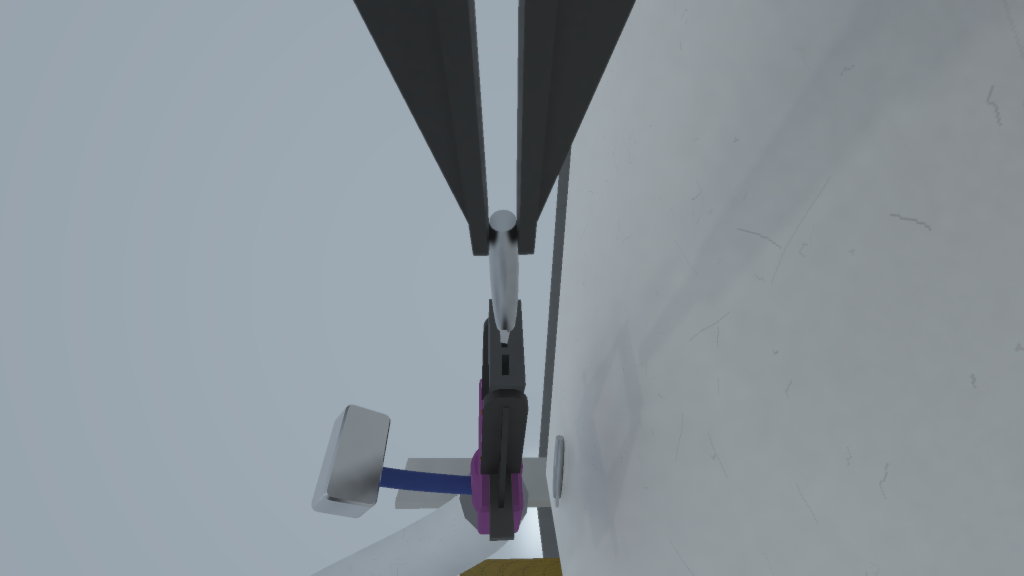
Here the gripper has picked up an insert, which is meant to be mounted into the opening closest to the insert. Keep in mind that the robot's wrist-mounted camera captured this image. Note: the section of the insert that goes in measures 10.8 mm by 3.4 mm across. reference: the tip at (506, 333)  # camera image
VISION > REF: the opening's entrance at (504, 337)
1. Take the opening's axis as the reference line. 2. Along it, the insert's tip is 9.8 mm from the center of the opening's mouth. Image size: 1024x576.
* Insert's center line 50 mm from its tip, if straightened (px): (512, 274)
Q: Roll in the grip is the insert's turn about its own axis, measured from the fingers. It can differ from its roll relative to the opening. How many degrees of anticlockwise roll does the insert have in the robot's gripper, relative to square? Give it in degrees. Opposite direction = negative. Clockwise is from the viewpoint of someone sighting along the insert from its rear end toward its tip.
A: -12
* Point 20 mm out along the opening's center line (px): (507, 318)
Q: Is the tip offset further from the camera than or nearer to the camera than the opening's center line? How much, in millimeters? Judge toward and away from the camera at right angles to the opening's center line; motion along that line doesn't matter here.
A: Nearer, 2.9 mm
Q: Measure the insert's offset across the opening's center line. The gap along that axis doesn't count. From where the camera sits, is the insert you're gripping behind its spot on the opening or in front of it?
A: In front
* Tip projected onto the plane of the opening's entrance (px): (505, 342)
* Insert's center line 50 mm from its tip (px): (504, 274)
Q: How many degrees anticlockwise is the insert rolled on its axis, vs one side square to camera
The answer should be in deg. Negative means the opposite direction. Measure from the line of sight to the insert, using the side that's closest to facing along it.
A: -12
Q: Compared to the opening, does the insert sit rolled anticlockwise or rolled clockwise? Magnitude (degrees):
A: Clockwise, 12°
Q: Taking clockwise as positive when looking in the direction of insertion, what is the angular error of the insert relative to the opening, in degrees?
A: 12°
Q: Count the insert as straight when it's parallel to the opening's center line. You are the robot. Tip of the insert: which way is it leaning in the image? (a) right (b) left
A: a
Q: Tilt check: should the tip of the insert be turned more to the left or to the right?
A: left
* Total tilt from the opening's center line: 4°
